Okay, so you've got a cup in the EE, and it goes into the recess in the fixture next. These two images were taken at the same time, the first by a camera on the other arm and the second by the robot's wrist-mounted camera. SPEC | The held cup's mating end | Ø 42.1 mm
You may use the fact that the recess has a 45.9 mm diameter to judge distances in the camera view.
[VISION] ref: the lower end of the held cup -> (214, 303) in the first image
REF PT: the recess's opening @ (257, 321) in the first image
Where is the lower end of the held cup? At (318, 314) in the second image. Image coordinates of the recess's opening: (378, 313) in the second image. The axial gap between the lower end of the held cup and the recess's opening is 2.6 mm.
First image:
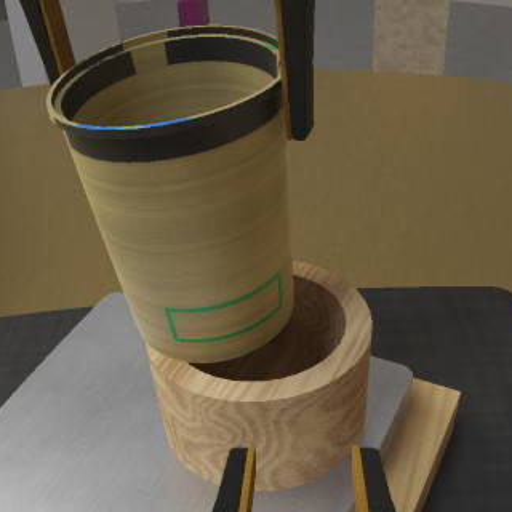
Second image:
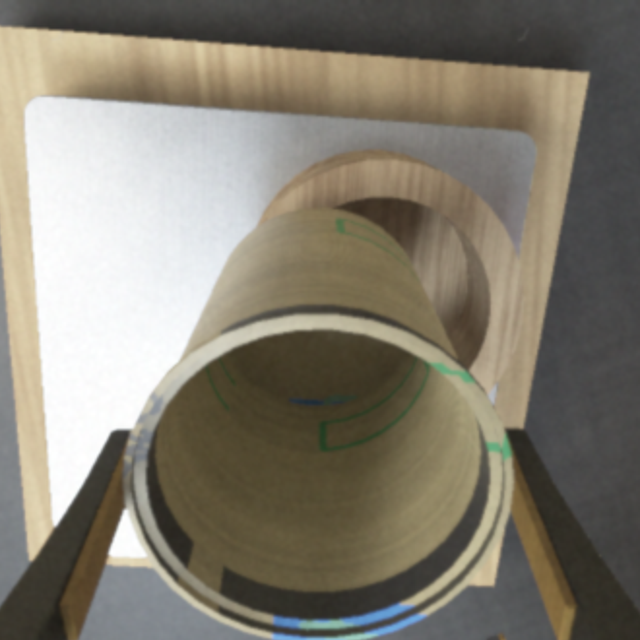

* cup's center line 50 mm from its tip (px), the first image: (181, 140)

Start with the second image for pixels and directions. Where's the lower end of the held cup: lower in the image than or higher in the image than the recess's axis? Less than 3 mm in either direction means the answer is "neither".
neither

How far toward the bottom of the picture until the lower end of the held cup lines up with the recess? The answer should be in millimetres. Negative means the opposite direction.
0.6

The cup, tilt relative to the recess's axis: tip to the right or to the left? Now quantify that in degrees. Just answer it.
0°
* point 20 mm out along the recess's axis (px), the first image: (253, 257)
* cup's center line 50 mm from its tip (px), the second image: (318, 433)
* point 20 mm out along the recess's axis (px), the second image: (387, 340)
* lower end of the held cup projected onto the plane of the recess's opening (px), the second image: (317, 311)
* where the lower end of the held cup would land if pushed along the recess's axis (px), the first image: (215, 311)

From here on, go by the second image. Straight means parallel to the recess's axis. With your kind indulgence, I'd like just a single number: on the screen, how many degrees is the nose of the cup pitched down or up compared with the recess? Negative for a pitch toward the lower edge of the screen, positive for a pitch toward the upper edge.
+7°

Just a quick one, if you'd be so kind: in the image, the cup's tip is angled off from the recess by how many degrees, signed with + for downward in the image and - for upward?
-7°

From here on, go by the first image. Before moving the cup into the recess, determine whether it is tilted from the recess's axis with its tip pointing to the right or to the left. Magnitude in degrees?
right, 3°

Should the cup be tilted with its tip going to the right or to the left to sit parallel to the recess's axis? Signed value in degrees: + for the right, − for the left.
-3

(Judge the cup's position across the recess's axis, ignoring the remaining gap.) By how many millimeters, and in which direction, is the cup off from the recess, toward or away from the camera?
6.1 mm away from the camera

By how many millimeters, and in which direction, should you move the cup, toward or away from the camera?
6.1 mm toward the camera
